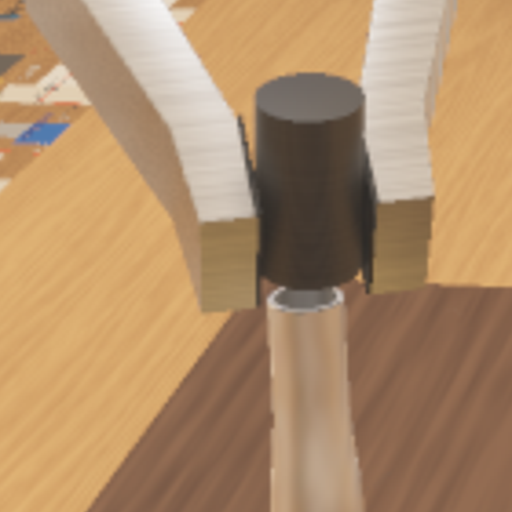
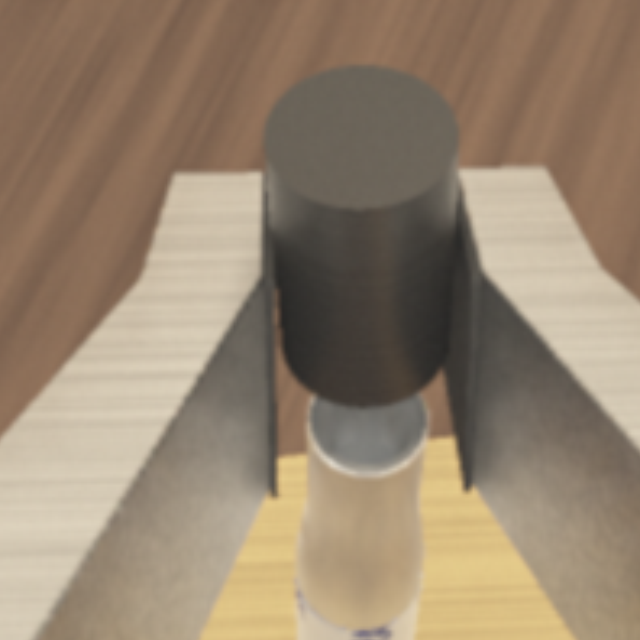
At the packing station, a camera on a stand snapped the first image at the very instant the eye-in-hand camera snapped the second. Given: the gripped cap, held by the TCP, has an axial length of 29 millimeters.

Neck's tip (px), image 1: [305, 297]
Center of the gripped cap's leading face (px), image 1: [309, 265]
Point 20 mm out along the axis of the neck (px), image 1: [298, 179]
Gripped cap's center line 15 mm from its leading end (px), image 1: [309, 180]
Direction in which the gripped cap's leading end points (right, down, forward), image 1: [0.03, 0.83, 0.55]
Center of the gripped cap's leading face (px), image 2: [365, 339]
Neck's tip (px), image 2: [368, 418]
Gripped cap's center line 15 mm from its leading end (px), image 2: [363, 241]
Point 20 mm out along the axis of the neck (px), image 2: [373, 324]
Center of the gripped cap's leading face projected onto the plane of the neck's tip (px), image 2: [363, 373]
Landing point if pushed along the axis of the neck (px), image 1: [311, 308]
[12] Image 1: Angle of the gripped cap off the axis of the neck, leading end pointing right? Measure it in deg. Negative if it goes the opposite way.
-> -3
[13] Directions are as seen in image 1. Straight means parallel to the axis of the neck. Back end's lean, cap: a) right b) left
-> a
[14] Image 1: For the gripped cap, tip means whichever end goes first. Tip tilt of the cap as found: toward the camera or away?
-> As found, the tip is tilted 8° away from the camera.
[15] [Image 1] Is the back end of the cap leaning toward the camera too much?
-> Yes
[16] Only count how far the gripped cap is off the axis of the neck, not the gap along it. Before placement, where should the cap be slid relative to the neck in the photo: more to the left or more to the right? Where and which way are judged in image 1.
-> It should be slid more to the left.
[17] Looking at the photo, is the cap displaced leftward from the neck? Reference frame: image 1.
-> No
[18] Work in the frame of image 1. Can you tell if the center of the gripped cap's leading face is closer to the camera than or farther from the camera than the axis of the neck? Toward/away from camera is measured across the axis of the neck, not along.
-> Closer
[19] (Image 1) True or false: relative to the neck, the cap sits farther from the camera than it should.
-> False
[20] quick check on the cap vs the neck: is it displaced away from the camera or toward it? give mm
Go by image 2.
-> away from the camera, 5.1 mm
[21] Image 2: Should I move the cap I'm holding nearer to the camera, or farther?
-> I should move it nearer.
